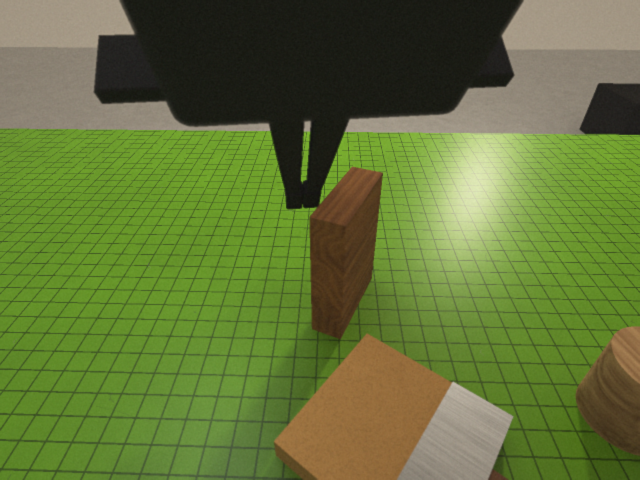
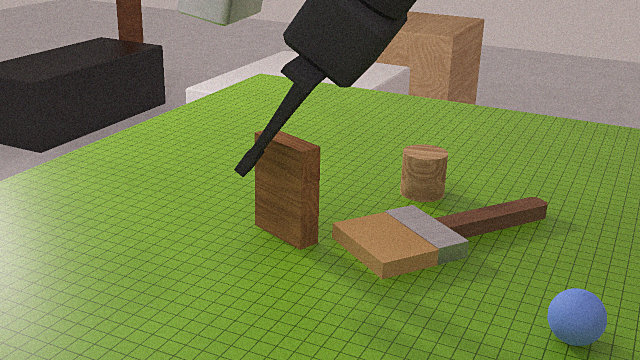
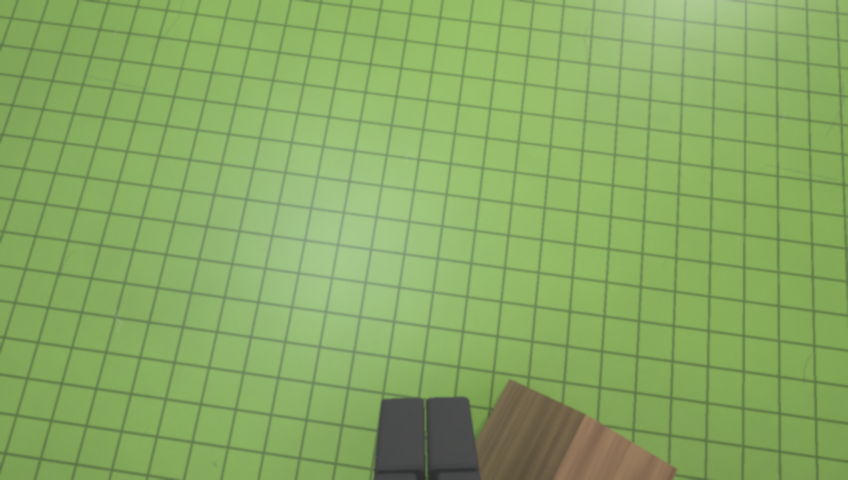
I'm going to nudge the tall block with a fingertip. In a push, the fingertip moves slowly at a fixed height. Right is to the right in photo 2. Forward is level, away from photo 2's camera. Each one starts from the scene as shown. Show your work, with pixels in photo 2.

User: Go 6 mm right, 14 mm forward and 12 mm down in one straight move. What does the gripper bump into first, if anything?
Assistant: Path of the gripper's tip: (242, 169) to (252, 178)
Height above the table: 55 mm to 43 mm
After 6 mm, a finger hits the tall block at (275, 141).
Answer: The tall block

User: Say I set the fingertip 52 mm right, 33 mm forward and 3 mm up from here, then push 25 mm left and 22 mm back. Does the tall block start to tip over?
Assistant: Center of mass: (286, 187)
Path: (317, 151) to (282, 161)
The push is 58 mm up, and the edge of the base is 9 mm past the center of mass.
Tipping takes table friction over about 0.2, and most tables have more.
Answer: Yes.

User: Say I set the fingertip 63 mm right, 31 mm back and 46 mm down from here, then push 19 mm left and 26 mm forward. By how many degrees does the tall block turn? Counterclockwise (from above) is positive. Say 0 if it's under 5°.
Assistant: Center of mass: (286, 187)
Path: (331, 251) to (304, 234)
Looking along the push, its line passes 1 mm right of the center of mass.
That leaves almost no lever to turn it.
Answer: 0

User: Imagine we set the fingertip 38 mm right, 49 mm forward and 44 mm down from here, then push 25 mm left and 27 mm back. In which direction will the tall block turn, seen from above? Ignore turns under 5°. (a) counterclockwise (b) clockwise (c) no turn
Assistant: Center of mass: (286, 187)
Path: (298, 200) to (263, 214)
Looking along the push, its line passes 19 mm right of the center of mass.
Pushing on the right turns it counterclockwise.
Answer: a
